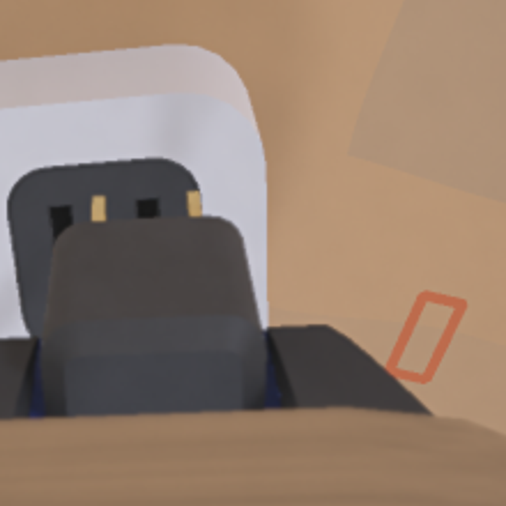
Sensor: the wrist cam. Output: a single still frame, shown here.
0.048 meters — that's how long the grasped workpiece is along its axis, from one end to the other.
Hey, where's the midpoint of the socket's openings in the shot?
(108, 260)

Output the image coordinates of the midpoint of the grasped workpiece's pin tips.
(147, 249)

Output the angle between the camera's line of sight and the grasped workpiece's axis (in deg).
25°

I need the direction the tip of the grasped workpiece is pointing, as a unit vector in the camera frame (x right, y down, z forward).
[0.04, -0.56, 0.83]

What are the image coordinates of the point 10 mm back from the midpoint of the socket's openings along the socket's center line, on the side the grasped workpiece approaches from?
(107, 291)

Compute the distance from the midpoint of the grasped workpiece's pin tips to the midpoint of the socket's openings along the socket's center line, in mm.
9.7 mm

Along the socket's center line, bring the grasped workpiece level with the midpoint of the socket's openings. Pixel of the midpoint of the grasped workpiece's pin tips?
(146, 220)

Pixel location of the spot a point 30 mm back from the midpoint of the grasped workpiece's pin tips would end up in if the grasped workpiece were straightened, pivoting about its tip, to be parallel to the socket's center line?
(151, 360)

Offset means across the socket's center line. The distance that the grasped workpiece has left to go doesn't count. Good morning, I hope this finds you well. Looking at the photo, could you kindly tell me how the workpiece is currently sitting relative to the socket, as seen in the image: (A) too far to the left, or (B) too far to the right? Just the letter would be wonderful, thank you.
B

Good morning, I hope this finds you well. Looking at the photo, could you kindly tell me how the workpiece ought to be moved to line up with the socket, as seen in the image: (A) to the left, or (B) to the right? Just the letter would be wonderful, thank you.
A

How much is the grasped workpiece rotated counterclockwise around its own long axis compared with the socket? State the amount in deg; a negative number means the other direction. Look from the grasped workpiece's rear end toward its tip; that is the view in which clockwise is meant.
-2

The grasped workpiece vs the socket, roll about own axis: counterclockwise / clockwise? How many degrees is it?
Clockwise, 2°

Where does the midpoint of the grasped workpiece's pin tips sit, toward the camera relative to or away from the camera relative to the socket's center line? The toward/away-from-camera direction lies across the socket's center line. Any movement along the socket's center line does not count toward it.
Toward

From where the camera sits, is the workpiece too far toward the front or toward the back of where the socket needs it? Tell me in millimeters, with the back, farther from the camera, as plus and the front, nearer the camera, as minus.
-6.3 mm

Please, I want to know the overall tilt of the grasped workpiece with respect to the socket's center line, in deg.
0°
